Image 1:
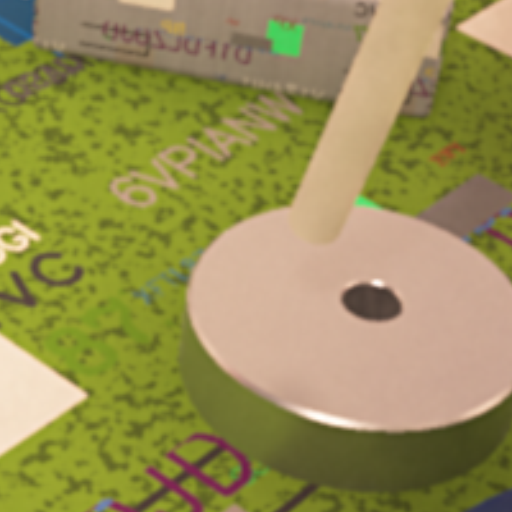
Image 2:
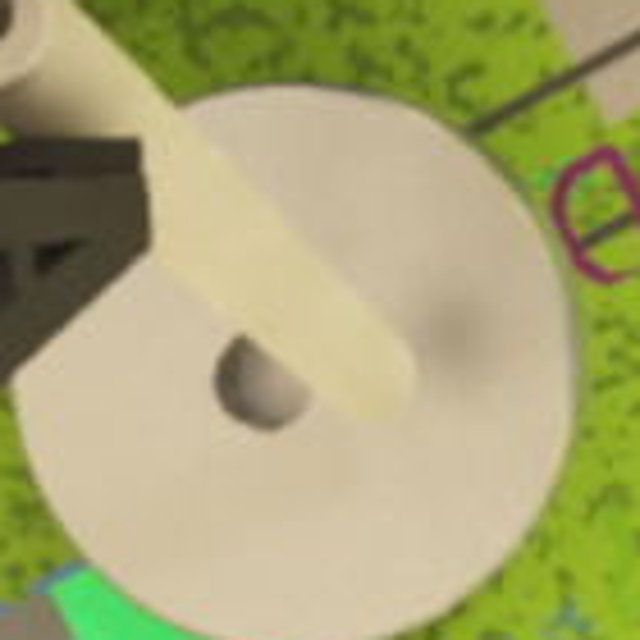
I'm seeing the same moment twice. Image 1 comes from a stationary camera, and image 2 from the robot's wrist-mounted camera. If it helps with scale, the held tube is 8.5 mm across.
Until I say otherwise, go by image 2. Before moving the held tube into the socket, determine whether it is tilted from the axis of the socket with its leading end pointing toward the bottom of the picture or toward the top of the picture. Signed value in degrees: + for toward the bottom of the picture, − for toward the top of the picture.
16
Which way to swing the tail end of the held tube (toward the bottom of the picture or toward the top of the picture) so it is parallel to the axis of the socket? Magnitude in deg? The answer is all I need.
16° down
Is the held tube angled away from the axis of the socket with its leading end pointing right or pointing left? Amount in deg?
2° right
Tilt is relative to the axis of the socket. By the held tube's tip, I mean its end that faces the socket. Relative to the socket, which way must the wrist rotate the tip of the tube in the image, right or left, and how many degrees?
Left, 2 degrees
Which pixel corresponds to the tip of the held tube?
[370, 375]
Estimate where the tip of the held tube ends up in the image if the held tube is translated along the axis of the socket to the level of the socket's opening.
[408, 359]
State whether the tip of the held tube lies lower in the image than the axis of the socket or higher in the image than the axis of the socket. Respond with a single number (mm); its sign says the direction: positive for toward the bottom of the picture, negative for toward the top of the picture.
-2.2
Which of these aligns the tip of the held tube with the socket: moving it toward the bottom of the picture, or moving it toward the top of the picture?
Down
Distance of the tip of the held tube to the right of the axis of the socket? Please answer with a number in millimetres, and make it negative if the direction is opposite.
14.4
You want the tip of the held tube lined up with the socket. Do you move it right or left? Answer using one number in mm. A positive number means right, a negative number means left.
-14.4
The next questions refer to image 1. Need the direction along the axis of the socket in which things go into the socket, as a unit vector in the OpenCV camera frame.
[-0.11, 0.77, 0.63]
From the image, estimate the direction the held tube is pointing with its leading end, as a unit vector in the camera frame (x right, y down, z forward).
[-0.22, 0.58, 0.78]
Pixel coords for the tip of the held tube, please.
[314, 222]
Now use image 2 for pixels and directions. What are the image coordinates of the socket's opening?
[262, 379]
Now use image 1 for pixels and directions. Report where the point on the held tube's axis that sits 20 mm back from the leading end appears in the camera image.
[352, 138]
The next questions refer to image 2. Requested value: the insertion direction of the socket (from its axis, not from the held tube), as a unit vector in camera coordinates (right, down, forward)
[0.14, -0.06, 0.99]
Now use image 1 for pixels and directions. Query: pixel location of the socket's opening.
[372, 301]
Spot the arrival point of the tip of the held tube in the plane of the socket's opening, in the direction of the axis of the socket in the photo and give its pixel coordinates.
[296, 322]
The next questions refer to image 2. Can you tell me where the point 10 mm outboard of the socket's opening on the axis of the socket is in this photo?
[239, 388]
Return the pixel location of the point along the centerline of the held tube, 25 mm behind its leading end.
[307, 317]
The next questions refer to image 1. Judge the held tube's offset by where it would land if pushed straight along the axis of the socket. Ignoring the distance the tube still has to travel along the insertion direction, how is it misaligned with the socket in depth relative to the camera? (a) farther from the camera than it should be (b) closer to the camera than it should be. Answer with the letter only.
b
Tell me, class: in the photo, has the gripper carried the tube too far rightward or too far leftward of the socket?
It has carried it too far leftward.
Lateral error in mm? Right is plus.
-11.2 mm
